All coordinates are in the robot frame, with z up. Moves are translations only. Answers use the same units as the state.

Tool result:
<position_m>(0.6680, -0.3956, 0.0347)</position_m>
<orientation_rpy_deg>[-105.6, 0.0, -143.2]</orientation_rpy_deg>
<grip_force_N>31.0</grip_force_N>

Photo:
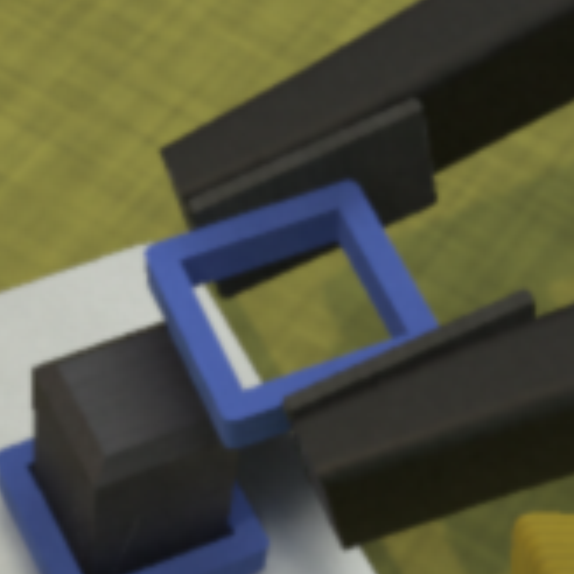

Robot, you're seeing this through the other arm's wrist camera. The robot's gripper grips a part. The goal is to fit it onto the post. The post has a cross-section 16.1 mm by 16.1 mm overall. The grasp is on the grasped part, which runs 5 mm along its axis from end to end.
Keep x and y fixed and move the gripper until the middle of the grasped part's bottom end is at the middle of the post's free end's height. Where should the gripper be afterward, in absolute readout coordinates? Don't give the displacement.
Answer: (0.6680, -0.3956, 0.0318)
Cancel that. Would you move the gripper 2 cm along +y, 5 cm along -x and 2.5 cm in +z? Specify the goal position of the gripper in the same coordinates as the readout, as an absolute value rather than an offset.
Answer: (0.6180, -0.3756, 0.0597)
